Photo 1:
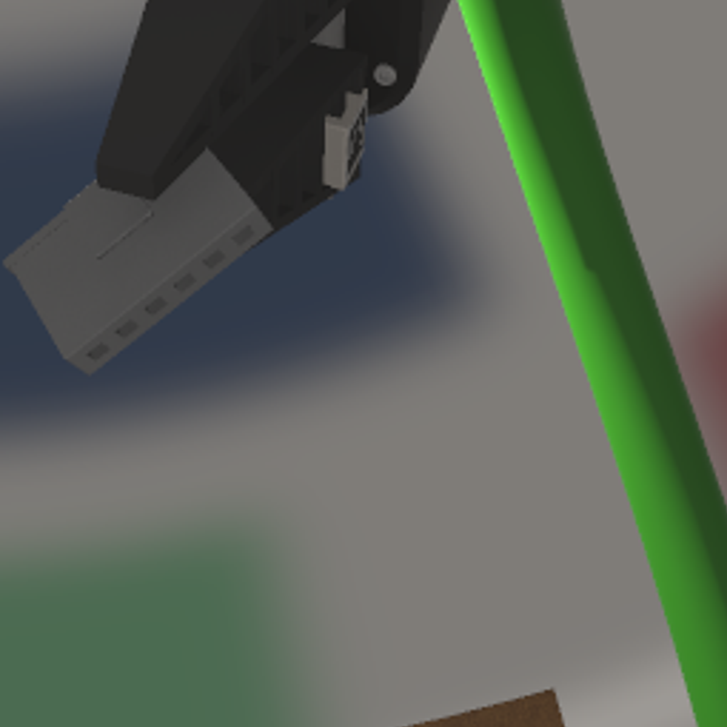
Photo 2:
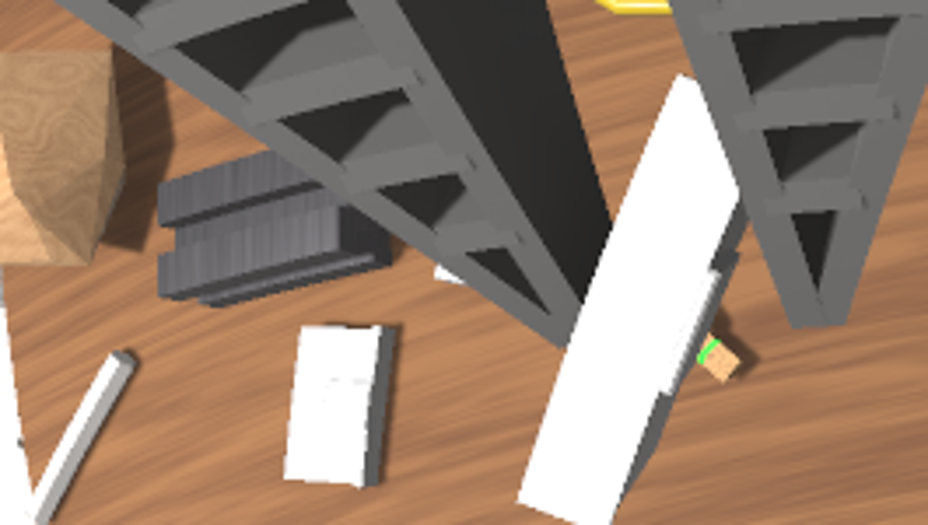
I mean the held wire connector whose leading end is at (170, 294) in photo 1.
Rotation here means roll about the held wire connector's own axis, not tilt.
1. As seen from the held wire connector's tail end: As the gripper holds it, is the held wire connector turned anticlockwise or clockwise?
Clockwise

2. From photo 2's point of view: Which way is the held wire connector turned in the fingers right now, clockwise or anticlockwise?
Clockwise

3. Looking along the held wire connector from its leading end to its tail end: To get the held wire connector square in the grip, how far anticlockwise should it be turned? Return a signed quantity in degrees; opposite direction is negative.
-28

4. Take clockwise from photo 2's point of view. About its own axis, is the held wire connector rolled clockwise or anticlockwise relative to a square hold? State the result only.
Clockwise

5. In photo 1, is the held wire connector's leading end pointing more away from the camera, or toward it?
Toward
